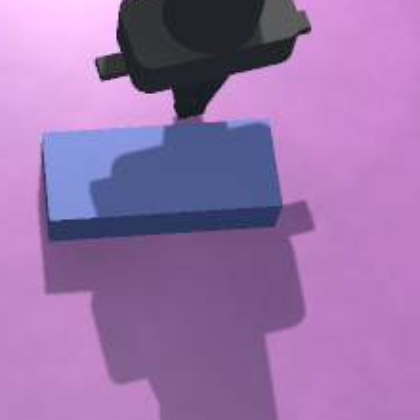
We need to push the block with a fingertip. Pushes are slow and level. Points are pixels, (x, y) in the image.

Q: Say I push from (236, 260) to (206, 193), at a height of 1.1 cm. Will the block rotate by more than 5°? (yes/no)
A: yes
